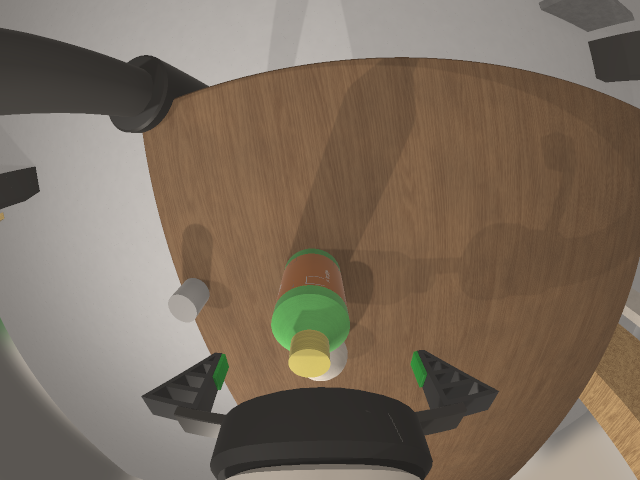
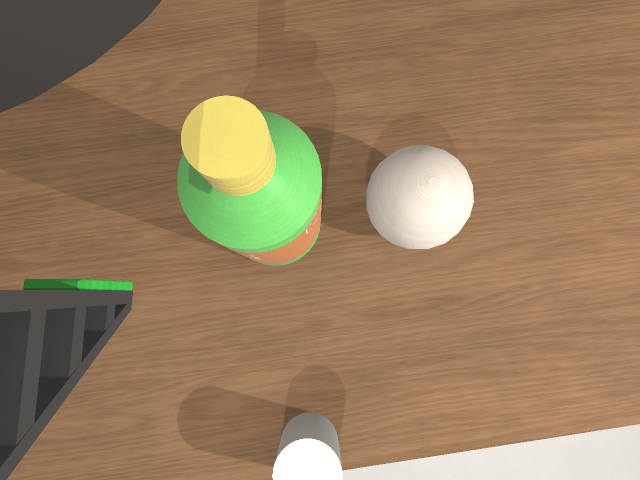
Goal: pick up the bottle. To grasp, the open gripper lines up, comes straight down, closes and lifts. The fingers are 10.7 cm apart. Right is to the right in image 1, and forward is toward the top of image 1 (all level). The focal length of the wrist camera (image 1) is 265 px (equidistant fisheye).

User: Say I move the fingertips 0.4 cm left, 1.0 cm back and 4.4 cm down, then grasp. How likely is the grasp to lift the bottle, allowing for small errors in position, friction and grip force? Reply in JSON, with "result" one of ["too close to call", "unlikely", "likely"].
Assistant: {"result": "too close to call"}

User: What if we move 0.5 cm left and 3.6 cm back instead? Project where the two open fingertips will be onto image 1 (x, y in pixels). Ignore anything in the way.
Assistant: (231, 396) and (393, 395)
